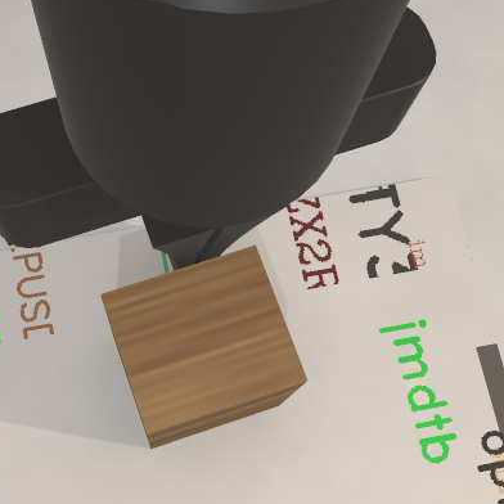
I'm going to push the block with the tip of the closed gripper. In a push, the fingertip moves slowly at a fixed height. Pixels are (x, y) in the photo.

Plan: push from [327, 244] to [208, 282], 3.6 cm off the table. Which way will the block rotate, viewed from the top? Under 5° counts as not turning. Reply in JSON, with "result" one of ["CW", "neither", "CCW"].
{"result": "CCW"}
